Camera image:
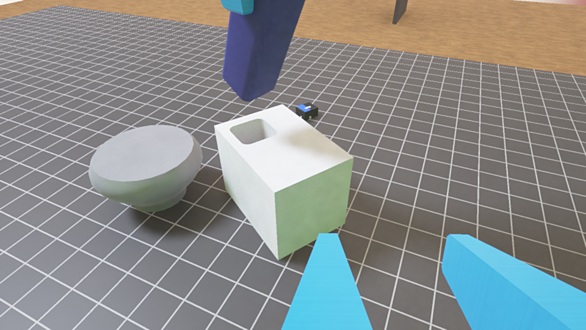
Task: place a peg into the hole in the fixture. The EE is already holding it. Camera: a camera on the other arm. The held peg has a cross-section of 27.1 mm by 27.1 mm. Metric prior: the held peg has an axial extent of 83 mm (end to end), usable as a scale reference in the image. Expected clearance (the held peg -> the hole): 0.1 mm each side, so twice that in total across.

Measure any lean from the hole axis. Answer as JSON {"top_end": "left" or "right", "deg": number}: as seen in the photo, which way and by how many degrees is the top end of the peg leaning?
{"top_end": "right", "deg": 12}
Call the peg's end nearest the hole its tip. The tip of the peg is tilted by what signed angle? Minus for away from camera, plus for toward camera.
-27°
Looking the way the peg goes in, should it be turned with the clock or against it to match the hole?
With it
